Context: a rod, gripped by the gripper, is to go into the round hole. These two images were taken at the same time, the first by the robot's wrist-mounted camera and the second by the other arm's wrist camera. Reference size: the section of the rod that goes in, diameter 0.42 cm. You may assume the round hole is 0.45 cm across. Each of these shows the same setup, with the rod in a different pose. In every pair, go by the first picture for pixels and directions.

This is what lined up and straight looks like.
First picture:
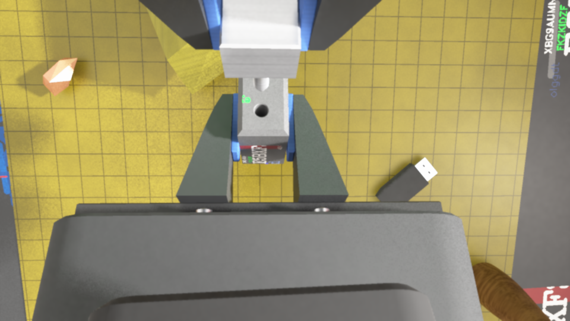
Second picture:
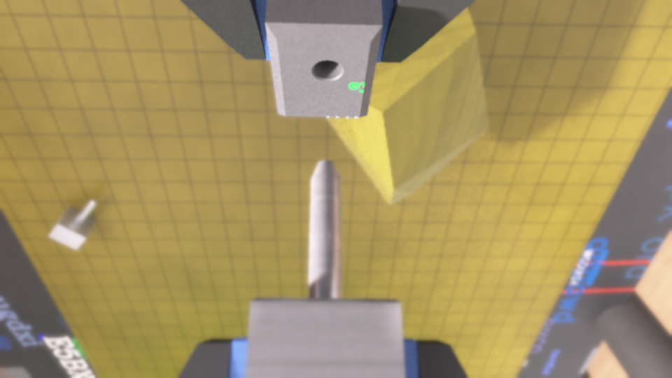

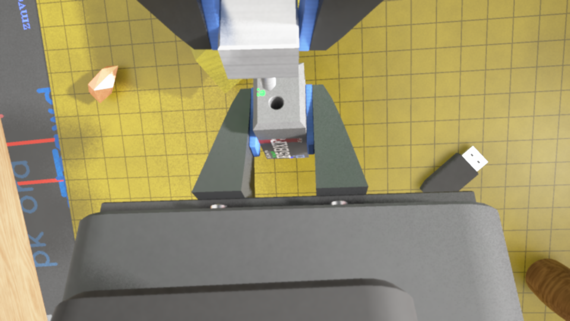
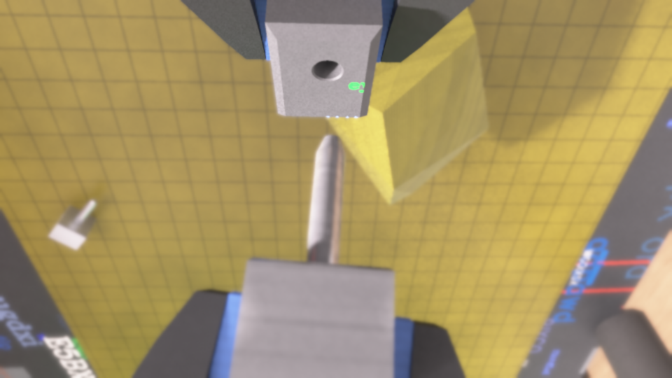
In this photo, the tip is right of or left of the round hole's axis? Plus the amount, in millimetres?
Left, 1 mm
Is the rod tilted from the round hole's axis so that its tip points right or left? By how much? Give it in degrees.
Left, 4°

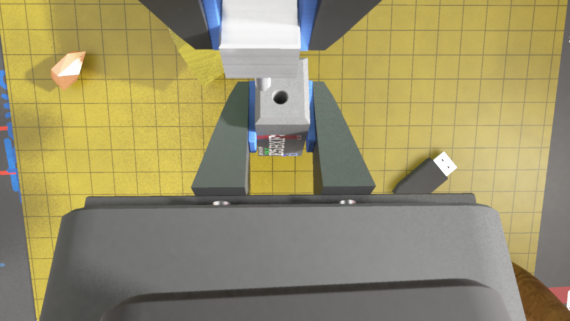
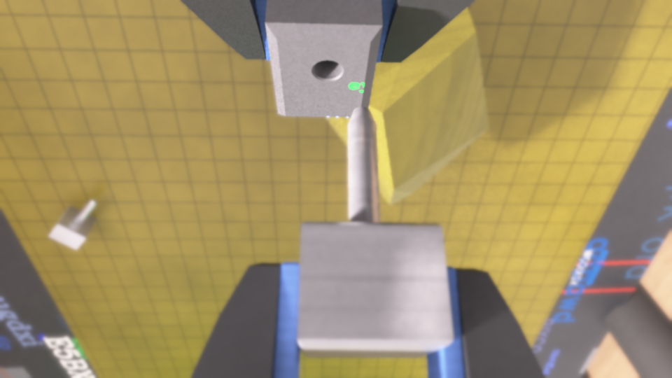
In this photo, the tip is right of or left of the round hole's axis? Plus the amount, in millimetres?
Left, 5 mm
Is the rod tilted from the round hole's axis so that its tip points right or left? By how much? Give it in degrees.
0°
